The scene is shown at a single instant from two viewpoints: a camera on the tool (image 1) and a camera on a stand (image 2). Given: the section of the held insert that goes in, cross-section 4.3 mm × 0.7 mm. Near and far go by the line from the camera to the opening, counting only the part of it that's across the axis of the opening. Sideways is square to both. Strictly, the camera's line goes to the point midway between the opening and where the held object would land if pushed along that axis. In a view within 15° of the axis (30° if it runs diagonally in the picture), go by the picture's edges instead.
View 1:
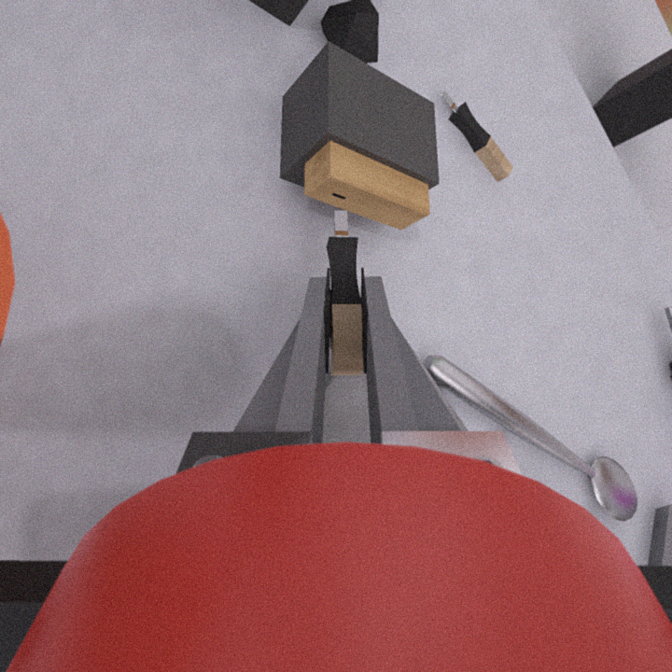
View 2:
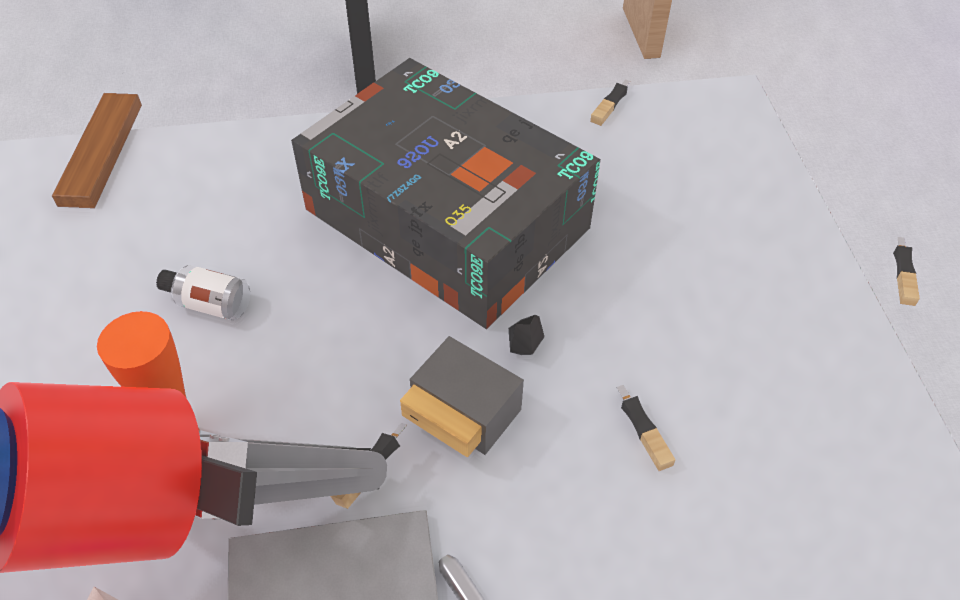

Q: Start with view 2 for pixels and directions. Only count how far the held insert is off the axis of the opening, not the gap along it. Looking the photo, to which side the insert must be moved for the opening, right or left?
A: Right
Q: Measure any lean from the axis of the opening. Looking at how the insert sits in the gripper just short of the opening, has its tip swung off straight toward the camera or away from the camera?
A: Its tip has swung 2° away from the camera.
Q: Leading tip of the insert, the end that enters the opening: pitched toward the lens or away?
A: Away
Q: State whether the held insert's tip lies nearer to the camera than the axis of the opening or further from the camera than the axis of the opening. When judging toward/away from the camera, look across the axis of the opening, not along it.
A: nearer
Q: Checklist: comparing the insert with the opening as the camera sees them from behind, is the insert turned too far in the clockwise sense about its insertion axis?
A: No
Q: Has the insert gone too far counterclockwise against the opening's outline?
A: Yes
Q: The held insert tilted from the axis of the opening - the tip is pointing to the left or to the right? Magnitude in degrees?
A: 1° left
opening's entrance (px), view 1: x=338, y=196
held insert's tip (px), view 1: x=340, y=211
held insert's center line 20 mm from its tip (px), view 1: x=343, y=272
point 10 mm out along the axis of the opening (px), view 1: x=338, y=225
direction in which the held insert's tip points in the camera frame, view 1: [-0.04, -0.97, 0.26]
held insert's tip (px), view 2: x=404, y=424
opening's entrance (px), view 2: x=414, y=418
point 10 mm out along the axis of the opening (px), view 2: x=401, y=432
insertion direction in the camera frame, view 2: [0.58, -0.64, 0.51]
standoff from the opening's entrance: 6 mm
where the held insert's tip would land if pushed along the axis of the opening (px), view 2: x=412, y=414
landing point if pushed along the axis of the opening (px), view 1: x=340, y=192
